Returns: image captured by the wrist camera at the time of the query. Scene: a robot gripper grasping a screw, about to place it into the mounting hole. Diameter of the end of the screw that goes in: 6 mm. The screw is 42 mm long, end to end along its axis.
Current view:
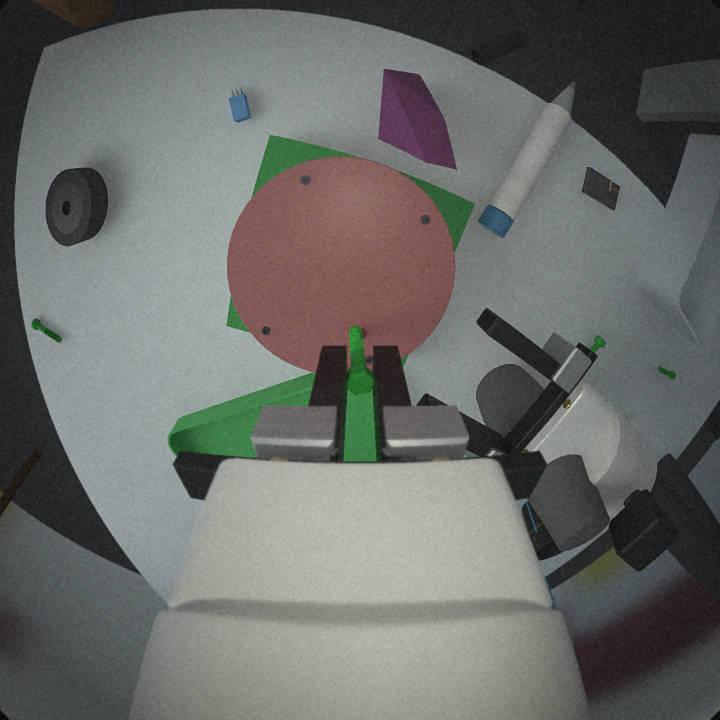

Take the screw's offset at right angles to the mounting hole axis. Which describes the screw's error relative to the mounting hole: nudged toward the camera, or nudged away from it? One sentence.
It's nudged toward the camera.
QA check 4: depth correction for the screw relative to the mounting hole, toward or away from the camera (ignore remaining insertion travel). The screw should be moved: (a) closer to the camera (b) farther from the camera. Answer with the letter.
b
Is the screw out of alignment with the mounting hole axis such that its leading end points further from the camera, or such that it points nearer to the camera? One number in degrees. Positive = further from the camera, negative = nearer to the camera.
-2
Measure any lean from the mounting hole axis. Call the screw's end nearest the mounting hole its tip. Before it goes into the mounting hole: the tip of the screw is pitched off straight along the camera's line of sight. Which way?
Toward the lens
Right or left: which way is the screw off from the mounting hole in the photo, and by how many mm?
Left, 2 mm
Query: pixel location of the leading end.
(355, 330)
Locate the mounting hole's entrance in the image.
(360, 334)
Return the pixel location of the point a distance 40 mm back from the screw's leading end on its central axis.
(359, 381)
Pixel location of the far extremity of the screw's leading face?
(355, 336)
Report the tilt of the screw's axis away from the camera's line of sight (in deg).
27°
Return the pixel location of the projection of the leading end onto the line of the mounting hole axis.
(360, 335)
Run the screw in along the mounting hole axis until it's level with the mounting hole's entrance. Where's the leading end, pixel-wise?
(355, 329)
